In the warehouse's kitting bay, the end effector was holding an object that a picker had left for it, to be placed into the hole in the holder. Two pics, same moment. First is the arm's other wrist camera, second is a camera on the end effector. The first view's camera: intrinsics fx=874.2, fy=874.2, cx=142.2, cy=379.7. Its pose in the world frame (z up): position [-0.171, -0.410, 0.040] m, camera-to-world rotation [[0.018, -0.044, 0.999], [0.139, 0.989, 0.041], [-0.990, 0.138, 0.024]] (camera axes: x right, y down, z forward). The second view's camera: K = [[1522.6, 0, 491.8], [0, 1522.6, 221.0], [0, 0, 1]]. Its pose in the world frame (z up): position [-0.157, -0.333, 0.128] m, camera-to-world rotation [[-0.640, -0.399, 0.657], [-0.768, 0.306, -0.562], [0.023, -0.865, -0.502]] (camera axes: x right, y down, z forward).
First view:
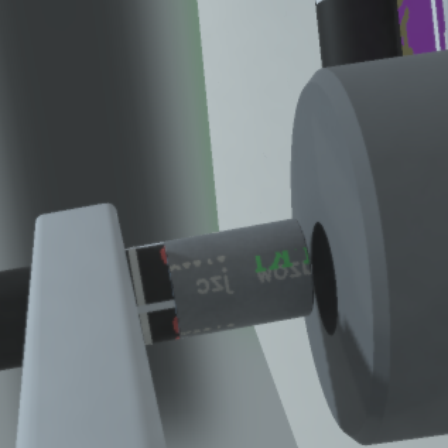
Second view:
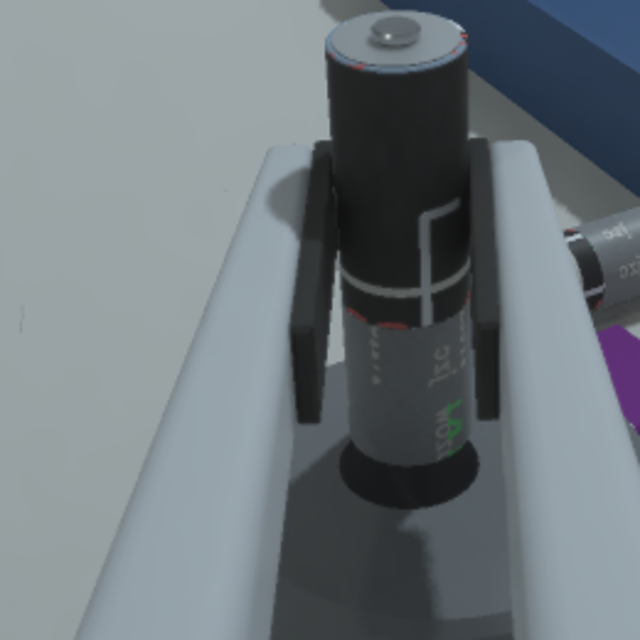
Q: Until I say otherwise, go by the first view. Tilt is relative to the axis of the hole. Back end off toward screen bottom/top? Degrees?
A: Toward screen bottom, 2°

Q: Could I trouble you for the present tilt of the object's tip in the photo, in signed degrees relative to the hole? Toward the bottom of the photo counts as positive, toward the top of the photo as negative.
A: -2°

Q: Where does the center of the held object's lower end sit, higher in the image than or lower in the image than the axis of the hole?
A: Higher

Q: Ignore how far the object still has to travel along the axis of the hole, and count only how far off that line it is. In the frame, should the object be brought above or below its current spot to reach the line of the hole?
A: Below

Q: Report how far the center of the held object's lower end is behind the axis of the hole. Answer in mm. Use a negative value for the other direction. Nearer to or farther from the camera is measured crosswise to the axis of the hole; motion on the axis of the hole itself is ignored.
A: 2.9

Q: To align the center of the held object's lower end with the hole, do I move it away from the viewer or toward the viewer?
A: Toward
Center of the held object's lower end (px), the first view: (303, 266)
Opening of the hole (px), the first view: (323, 279)
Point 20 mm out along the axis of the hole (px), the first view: (184, 299)
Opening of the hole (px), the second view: (409, 462)
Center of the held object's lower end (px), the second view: (410, 428)
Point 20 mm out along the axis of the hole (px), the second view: (408, 318)
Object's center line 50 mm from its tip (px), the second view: (396, 37)
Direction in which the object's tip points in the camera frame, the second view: [0.00, 0.85, 0.53]
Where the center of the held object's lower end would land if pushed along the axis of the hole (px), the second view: (410, 443)
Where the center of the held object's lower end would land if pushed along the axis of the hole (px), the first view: (318, 264)
